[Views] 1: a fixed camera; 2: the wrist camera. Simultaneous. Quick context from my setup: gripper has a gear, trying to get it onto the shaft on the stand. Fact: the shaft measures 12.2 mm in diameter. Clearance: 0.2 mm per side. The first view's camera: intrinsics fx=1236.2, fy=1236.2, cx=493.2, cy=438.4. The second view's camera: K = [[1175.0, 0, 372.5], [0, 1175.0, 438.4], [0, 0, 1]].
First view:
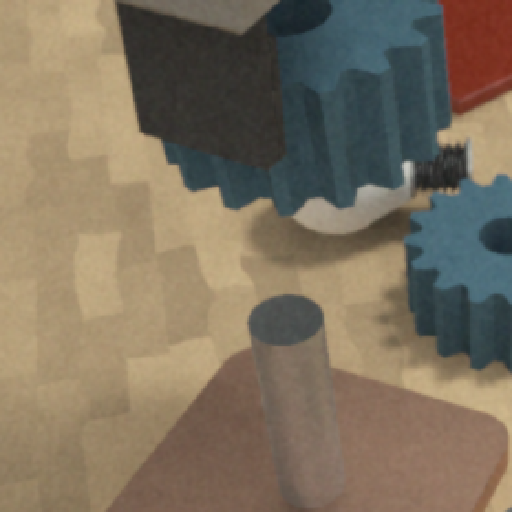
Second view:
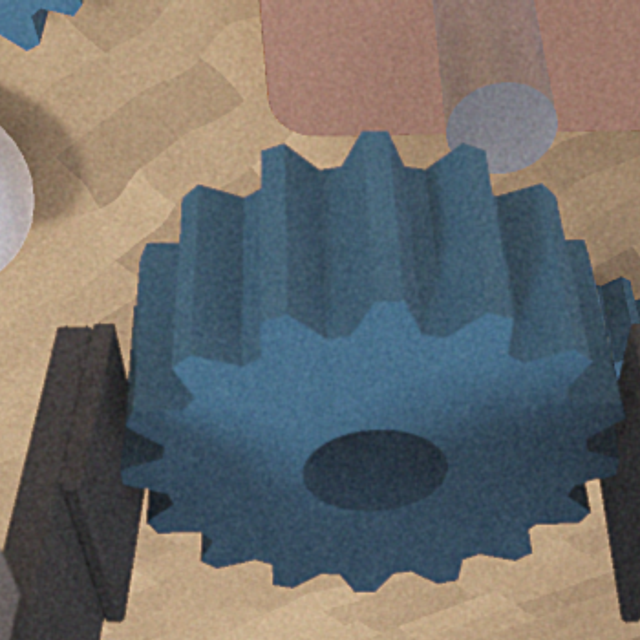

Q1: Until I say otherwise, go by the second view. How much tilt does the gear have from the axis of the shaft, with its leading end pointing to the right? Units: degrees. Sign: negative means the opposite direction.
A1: -1

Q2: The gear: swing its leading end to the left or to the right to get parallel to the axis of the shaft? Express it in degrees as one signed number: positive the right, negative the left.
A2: 1

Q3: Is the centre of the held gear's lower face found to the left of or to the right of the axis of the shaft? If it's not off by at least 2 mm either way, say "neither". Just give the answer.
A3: Left

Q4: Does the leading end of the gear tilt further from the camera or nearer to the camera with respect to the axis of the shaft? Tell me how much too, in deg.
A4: Nearer, 3 degrees
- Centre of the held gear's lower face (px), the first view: [308, 126]
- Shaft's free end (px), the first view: [285, 319]
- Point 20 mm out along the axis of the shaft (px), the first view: [269, 218]
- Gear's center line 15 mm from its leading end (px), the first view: [291, 36]
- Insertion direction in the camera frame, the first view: [0.00, 0.67, 0.74]
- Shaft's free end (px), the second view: [501, 129]
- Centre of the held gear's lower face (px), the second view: [364, 311]
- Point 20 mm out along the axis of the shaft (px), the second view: [520, 256]
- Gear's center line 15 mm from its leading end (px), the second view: [372, 437]
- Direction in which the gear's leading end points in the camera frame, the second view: [-0.06, -0.81, 0.58]
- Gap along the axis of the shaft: 26.1 mm
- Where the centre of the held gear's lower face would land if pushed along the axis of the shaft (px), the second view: [359, 140]
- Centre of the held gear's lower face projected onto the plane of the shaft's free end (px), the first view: [325, 260]
